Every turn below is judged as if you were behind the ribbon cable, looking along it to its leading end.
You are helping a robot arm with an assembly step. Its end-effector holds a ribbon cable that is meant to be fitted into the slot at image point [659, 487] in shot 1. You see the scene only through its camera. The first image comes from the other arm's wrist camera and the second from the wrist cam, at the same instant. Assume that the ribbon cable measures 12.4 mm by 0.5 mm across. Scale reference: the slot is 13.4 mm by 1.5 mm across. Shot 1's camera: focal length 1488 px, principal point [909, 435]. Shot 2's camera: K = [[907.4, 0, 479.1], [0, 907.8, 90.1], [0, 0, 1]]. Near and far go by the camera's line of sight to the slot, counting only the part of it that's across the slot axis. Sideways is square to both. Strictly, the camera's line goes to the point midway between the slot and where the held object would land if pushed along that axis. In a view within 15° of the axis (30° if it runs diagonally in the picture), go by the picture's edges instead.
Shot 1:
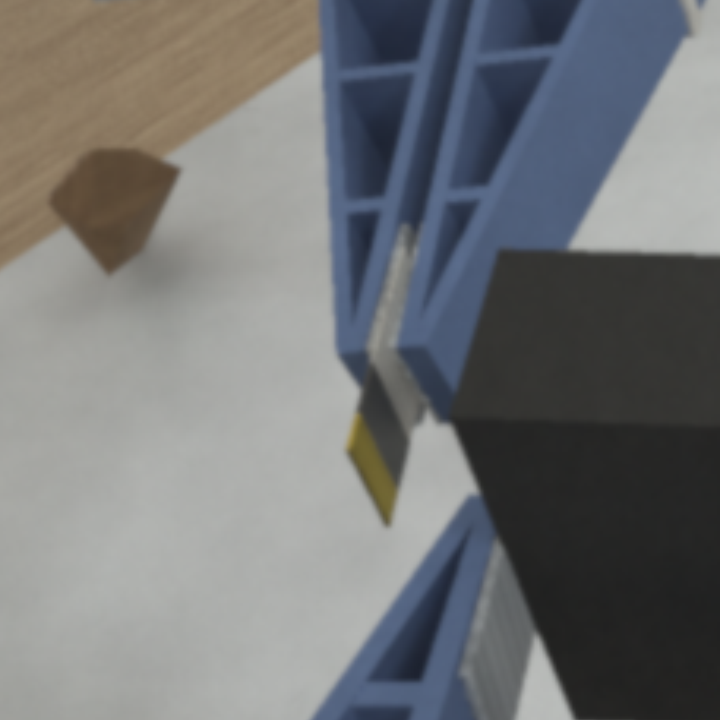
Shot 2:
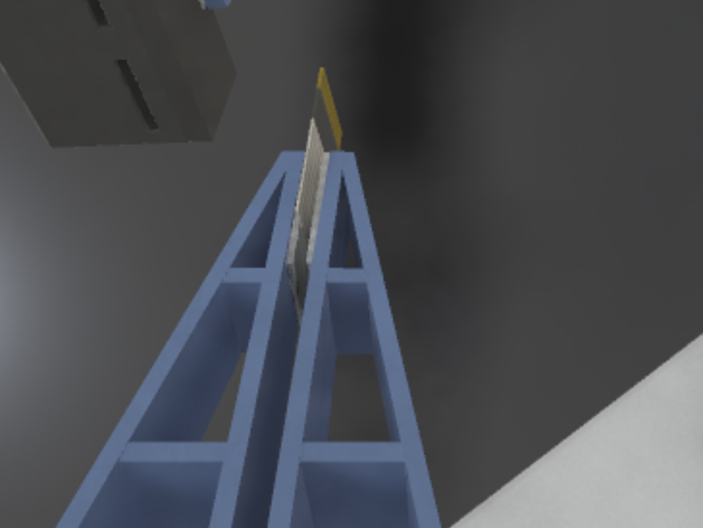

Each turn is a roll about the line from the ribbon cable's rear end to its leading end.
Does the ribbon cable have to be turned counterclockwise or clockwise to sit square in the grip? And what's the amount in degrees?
clockwise, 7 degrees
